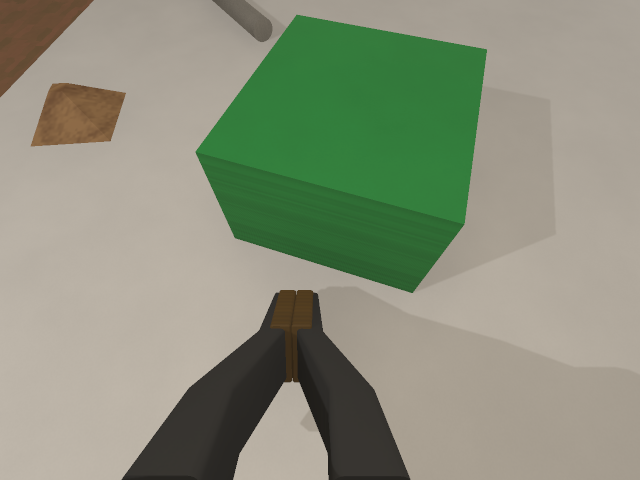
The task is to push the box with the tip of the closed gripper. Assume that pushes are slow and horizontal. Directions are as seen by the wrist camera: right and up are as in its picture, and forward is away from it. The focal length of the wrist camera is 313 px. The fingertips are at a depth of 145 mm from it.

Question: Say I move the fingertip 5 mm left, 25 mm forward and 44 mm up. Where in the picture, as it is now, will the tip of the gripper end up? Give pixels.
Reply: [291, 223]

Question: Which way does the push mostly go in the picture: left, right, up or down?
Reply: up

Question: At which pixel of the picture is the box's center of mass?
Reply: [352, 149]

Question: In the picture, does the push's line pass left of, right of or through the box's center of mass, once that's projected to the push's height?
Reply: Left of it

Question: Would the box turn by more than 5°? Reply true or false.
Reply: true

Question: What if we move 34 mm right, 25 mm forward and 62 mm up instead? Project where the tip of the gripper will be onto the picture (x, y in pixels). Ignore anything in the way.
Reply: [362, 189]

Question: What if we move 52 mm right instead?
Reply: [408, 315]

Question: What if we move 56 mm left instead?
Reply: [176, 315]

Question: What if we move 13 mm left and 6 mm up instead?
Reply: [268, 301]
